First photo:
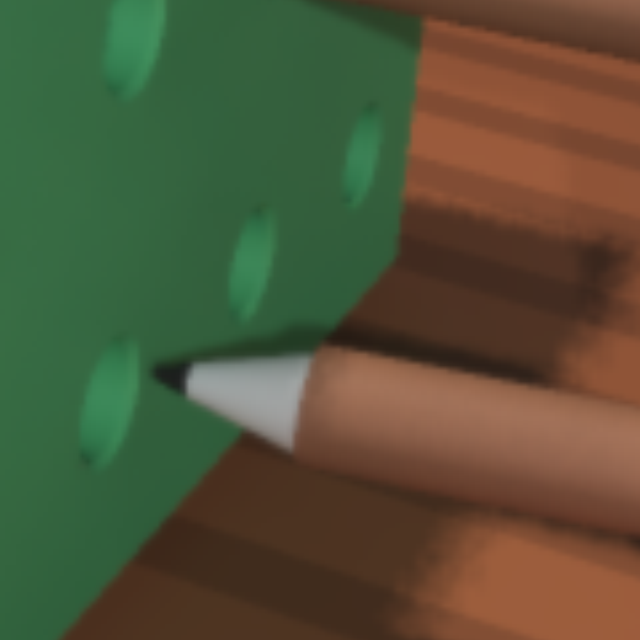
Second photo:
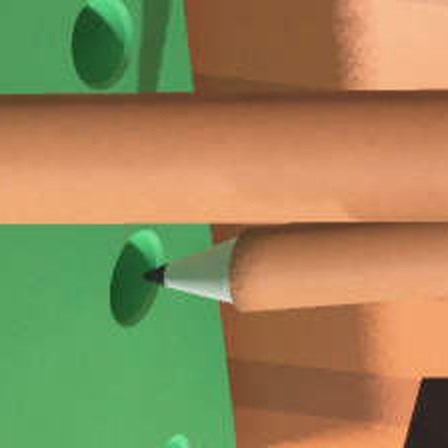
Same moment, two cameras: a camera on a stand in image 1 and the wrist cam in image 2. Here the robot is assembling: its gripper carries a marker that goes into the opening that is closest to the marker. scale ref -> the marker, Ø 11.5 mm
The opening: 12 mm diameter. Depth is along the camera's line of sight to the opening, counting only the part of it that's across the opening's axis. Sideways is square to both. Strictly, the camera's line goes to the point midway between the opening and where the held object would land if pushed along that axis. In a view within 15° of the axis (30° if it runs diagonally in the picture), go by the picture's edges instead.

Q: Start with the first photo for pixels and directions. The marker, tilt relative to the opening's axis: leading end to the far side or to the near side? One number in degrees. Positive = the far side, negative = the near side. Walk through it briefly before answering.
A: If it were straight, the marker would be seen about 71° from end-on
It's seen about 75° from end-on
Its back end leans 75 - 71 = 4° to the far side, so its leading end points to the near side
Answer: -4

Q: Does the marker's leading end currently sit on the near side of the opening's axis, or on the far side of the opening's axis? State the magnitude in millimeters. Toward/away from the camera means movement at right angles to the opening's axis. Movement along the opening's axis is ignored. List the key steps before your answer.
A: The first photo: leading end at (152, 372), opening at (110, 402)
The second photo: leading end at (145, 276), opening at (138, 277)
Let g be the gap along the axis, d the offset away from the first photo's camera, and s the offset downward in the first photo
s ≈ -3.7 mm
In the first photo it looks 3.1 mm out along the axis: 0.94 g + 0.34 d = 3.1
In the second photo it looks -0.1 mm across the axis (down is positive): -1.0 d - 0.09 s = -0.1
Solving: g = 3.1 mm, d = 0.4 mm
Answer: 0.4 mm to the far side

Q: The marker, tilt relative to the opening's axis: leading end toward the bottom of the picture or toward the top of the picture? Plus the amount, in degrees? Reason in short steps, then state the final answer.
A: Leading end at (152, 372)
30 mm back along its center line: (463, 435)
If it were straight, that would be at (457, 447)
The difference has a component of 13.6 px toward the top of the picture
At about 10.93 px/mm, that's 13.6 / 10.93 = 1.2 mm
Its back end leans asin(1.2 / 30) = 2° that way, so its leading end points toward the bottom of the picture
Answer: 2° down

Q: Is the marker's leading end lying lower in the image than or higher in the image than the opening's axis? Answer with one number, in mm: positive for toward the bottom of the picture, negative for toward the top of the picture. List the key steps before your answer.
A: Leading end at (152, 372), opening at (110, 402)
Gap along the axis ≈ 3.2 mm
Pushed straight in, it lands at (121, 364)
Its miss has a component of 39.8 px toward the top of the picture
Scale that way ≈ 10.67 px/mm
Offset = 39.8 / 10.67 = 3.7 mm
Answer: -3.7
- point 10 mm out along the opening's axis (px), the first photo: (209, 427)
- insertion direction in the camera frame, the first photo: [-0.95, -0.23, 0.21]
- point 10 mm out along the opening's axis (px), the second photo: (203, 277)
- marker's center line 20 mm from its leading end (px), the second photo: (278, 266)
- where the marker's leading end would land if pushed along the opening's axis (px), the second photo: (124, 276)

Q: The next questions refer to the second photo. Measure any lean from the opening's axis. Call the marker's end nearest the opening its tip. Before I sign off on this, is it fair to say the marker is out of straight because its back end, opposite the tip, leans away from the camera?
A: No
